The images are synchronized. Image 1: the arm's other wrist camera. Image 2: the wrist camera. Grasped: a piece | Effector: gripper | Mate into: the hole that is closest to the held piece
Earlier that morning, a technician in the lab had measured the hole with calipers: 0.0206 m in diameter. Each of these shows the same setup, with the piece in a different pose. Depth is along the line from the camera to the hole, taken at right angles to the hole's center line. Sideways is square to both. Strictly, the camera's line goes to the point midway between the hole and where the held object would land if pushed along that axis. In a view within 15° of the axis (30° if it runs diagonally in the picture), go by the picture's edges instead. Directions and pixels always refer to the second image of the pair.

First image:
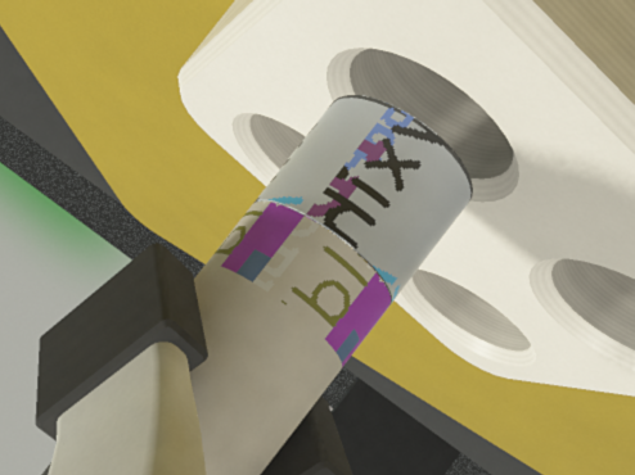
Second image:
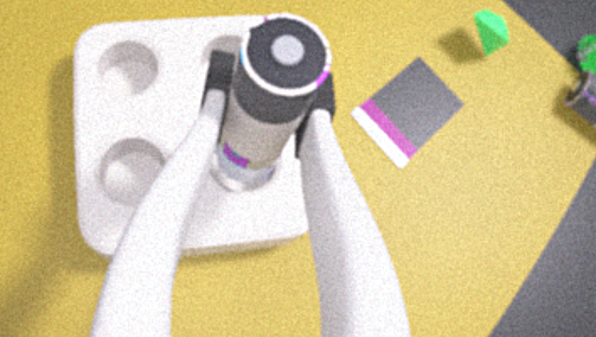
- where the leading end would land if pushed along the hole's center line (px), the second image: (244, 157)

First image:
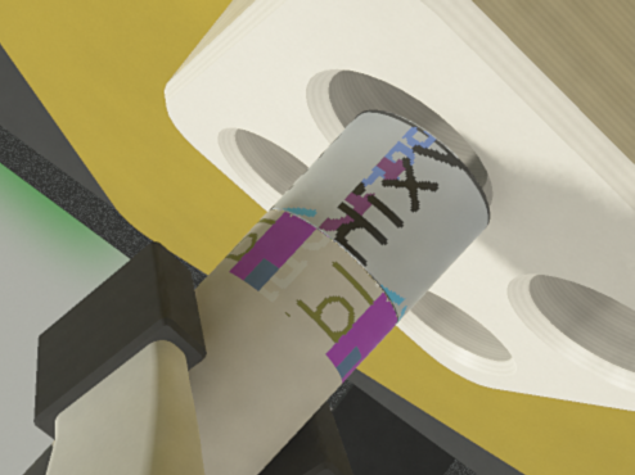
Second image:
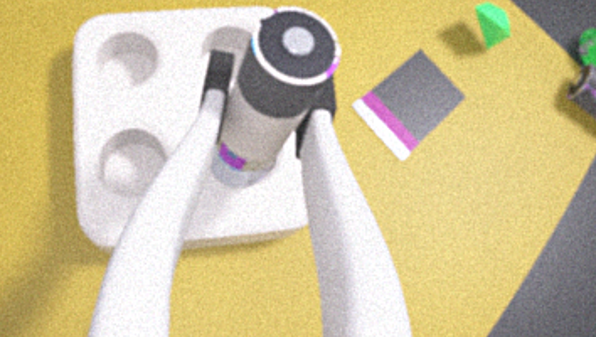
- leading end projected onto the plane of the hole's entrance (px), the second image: (237, 161)

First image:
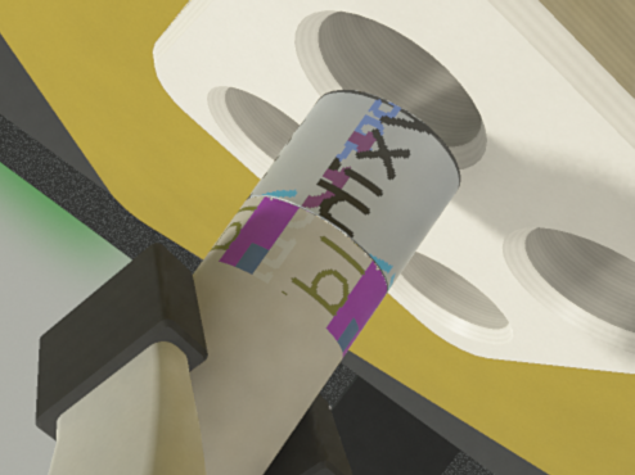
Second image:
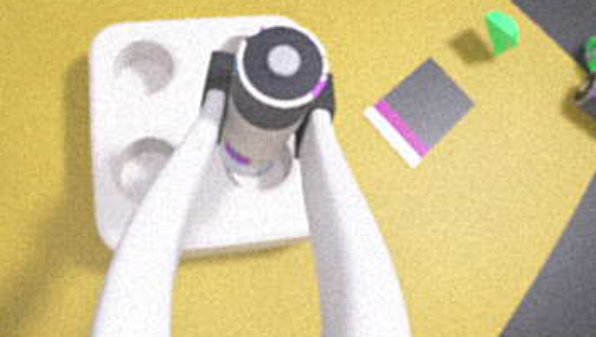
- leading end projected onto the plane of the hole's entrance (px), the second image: (247, 151)

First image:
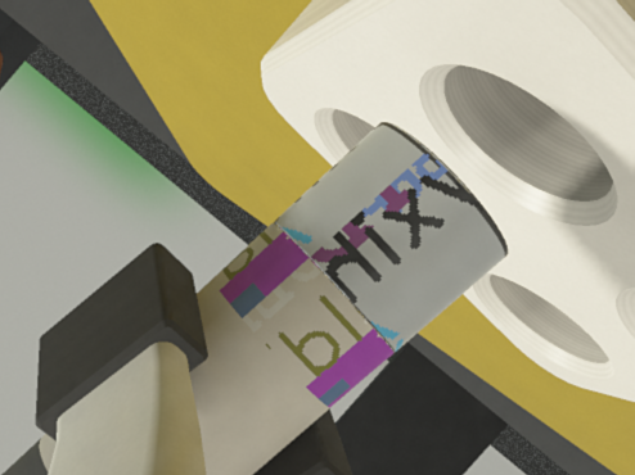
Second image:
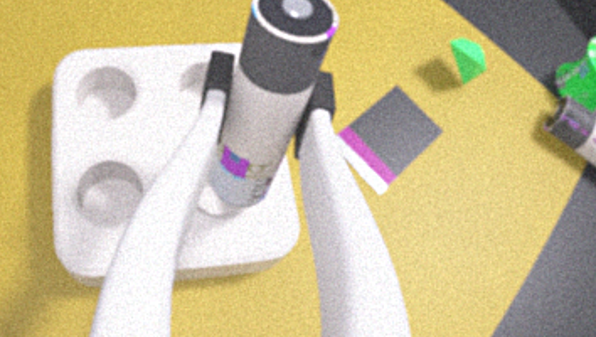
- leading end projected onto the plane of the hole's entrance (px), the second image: (236, 191)

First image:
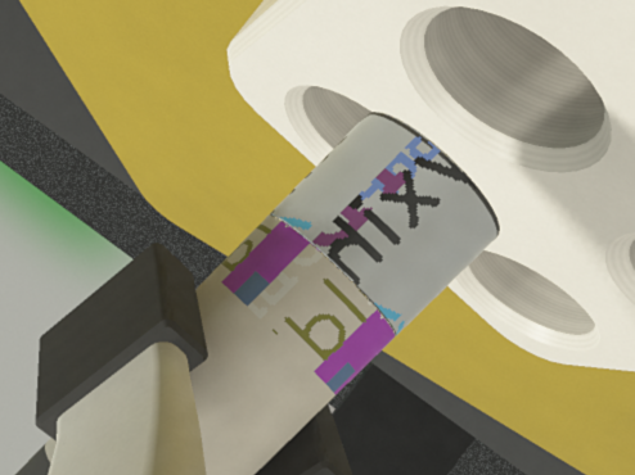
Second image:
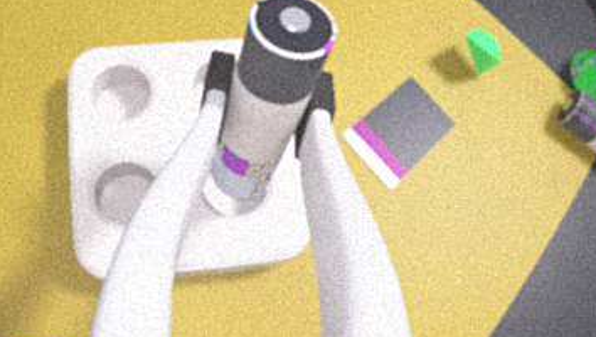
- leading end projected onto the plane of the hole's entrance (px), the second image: (237, 182)
